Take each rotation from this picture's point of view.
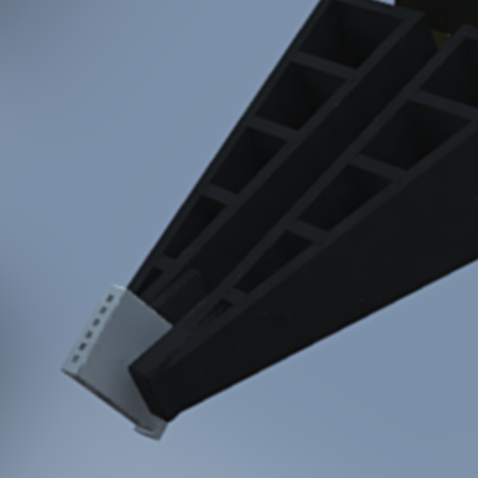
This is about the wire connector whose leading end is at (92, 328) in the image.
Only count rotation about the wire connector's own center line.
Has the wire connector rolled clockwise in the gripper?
No
